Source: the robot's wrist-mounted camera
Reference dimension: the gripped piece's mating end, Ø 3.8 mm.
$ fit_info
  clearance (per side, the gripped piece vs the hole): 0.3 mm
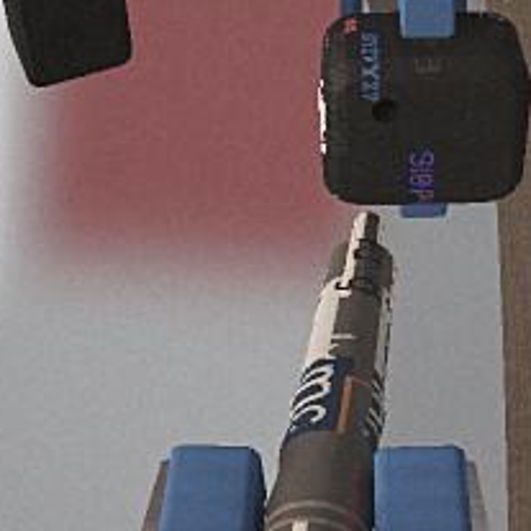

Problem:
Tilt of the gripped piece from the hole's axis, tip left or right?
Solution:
Right
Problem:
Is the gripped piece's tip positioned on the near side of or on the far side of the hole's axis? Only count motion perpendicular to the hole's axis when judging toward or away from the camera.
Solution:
Far side
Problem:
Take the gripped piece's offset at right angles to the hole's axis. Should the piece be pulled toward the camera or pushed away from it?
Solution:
pulled
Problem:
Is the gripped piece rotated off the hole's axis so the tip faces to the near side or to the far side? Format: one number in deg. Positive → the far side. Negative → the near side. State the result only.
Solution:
15
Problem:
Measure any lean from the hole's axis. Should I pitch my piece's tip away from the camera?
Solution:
No.
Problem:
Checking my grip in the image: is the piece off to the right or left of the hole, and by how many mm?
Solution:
Left, 2.8 mm
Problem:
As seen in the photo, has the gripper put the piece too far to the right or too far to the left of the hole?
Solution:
It has put it too far to the left.
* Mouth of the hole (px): (386,111)
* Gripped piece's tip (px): (369,224)
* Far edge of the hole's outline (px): (386,123)
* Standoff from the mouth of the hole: 20.1 mm
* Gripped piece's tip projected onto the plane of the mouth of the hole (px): (367,134)
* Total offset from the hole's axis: 4.9 mm
